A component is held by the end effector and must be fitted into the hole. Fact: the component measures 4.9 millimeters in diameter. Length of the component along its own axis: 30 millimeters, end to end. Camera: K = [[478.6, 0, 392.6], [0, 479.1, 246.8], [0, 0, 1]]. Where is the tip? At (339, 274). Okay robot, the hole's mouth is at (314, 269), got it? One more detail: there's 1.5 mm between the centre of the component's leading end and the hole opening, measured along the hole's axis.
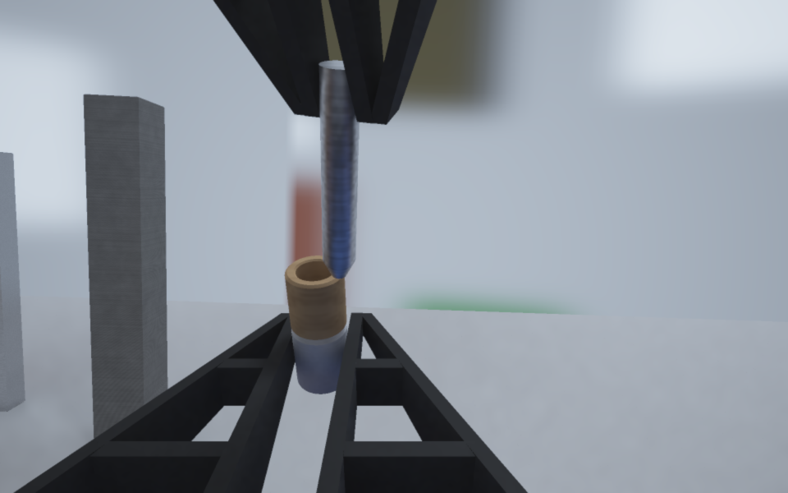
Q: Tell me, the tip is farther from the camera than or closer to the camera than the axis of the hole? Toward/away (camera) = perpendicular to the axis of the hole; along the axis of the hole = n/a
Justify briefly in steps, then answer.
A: Tip at (339, 274), hole at (314, 269)
Gap along the axis ≈ 1.5 mm
Pushed straight in, it lands at (339, 282)
Its miss has a component of 15.0 px closer to the camera
Scale that way ≈ 3.48 px/mm
Offset = 15.0 / 3.48 = 4.3 mm
=> Closer

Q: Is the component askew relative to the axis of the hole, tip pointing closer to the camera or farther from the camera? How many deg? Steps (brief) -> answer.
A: If it were straight, the component would be seen about 57° from end-on
It's seen about 54° from end-on
Its rear end leans 57 - 54 = 3° closer to the camera, so its tip points farther from the camera
=> 3° farther

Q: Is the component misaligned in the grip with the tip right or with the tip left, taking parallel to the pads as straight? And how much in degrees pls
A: 5° left

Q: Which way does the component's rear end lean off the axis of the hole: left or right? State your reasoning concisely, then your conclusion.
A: Tip at (339, 274)
30 mm back along its center line: (339, 68)
If it were straight, that would be at (327, 66)
The difference has a component of 11.7 px right
At about 8.38 px/mm, that's 11.7 / 8.38 = 1.4 mm
Its rear end leans asin(1.4 / 30) = 3° that way, so its tip points left
=> Right
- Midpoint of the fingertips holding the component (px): (345, 112)
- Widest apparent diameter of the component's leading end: 15 px
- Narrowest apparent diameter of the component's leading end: 9 px
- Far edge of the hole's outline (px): (314, 259)
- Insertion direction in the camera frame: [-0.01, 0.87, 0.50]
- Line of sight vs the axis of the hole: 58°
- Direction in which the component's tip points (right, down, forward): [-0.06, 0.85, 0.53]
